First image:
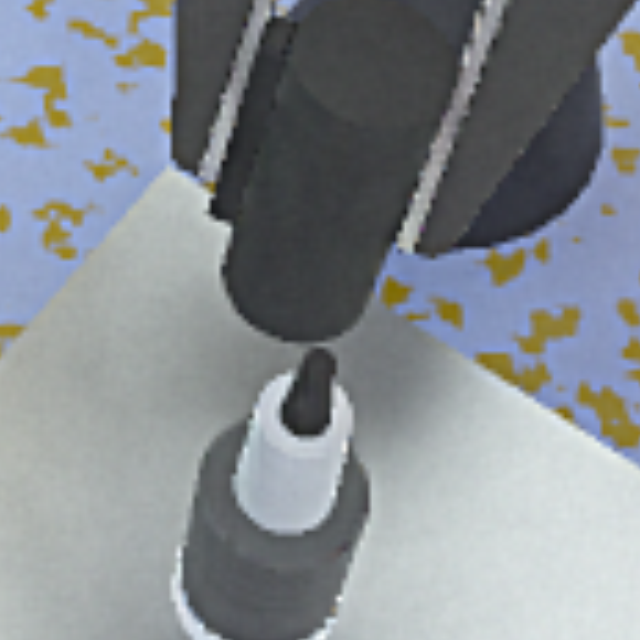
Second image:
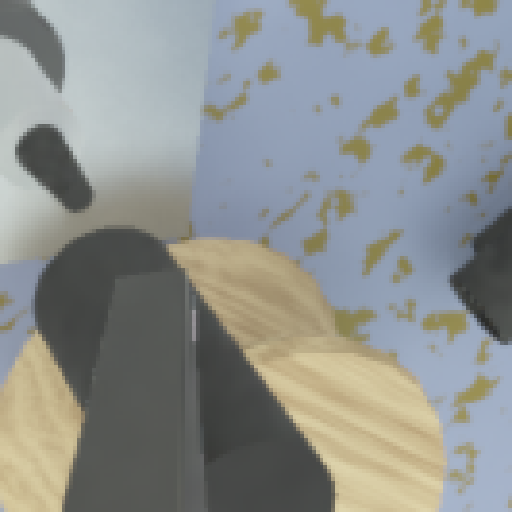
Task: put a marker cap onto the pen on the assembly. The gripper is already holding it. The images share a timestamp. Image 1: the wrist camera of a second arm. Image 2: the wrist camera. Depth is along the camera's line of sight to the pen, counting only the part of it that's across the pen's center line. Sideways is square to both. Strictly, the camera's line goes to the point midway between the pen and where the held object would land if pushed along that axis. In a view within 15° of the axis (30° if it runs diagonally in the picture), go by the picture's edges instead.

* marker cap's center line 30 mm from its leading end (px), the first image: (373, 66)
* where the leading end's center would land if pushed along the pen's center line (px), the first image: (282, 330)
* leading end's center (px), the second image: (105, 292)
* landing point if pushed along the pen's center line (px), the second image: (68, 241)
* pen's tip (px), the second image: (78, 198)

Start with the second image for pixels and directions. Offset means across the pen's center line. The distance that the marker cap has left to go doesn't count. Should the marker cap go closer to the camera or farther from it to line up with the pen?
Closer

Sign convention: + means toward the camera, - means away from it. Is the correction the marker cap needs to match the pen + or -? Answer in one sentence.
The correction is +.

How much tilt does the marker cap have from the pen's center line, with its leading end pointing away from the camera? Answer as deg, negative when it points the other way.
+4

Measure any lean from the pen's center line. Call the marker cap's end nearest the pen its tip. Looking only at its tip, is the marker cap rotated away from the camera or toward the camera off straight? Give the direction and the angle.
Away from the camera, 4°
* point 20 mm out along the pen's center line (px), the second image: (173, 322)
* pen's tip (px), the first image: (319, 362)
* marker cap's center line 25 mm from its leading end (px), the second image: (218, 471)
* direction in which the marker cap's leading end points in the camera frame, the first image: [-0.14, 0.63, 0.77]

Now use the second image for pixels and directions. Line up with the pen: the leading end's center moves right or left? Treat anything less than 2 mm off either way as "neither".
right

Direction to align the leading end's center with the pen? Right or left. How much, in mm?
right, 3.0 mm
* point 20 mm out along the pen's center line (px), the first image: (353, 241)
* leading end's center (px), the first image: (295, 280)

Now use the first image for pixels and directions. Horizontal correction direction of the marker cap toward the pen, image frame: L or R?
R
